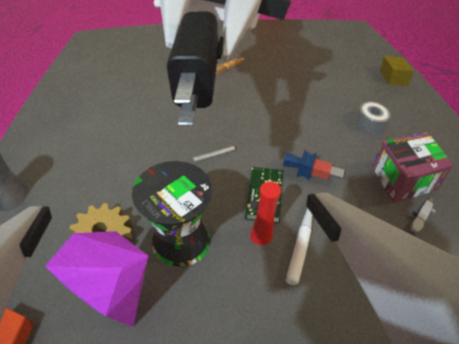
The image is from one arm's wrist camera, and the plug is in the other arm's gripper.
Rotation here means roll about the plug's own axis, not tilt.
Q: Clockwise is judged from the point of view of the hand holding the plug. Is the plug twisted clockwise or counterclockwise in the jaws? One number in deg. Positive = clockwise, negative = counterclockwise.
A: 15
